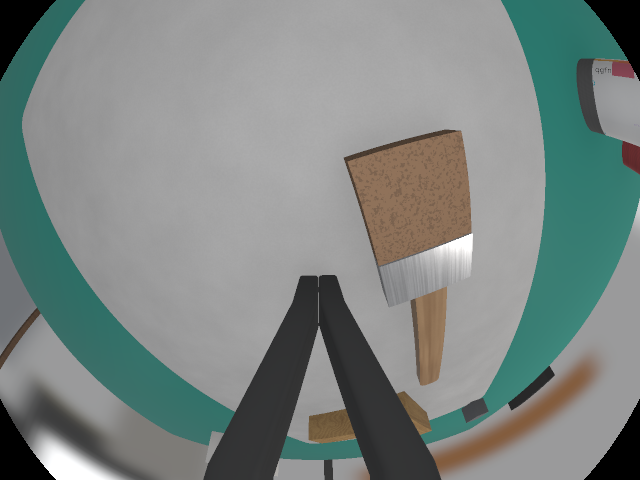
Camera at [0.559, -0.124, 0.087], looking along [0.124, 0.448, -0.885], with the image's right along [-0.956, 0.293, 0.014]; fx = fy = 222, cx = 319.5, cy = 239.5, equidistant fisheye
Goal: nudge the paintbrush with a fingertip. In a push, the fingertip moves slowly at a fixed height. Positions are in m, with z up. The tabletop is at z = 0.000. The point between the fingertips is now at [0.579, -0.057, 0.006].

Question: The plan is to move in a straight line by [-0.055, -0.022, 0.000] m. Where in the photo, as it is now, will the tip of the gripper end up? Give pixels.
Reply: [425, 219]

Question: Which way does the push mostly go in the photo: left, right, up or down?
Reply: right

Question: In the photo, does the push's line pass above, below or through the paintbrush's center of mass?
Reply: Above it

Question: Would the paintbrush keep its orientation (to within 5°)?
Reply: No
